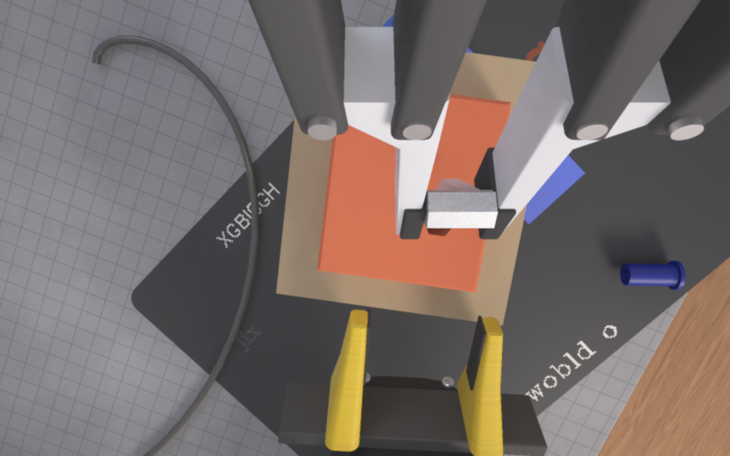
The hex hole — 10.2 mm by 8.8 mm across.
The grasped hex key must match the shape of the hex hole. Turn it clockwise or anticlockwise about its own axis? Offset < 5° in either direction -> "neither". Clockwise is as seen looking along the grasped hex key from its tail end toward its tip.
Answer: clockwise
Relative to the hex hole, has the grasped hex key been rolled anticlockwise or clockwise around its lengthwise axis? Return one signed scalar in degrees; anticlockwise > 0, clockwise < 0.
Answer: 7.7
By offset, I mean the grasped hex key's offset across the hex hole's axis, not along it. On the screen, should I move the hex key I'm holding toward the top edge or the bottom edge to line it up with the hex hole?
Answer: bottom
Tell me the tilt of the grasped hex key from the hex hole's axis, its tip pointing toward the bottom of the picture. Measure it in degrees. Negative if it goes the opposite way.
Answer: -0.5
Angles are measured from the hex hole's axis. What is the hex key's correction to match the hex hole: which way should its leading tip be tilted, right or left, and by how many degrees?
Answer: Right, 2.1 degrees
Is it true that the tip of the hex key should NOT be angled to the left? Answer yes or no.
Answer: yes
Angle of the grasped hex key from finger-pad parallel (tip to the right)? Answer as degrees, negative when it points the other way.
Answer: 0.0
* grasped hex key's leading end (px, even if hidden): [449, 192]
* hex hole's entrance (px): [439, 221]
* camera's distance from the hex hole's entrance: 15.5 cm
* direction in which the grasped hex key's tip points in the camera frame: [0.00, -0.19, 0.98]
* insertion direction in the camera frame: [0.04, -0.18, 0.98]
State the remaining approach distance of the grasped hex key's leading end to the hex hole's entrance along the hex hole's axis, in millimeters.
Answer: Unclear when looking along the axis: roughly 0 to 17 mm. A look from the side would settle it.
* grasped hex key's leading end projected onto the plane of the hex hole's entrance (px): [446, 190]
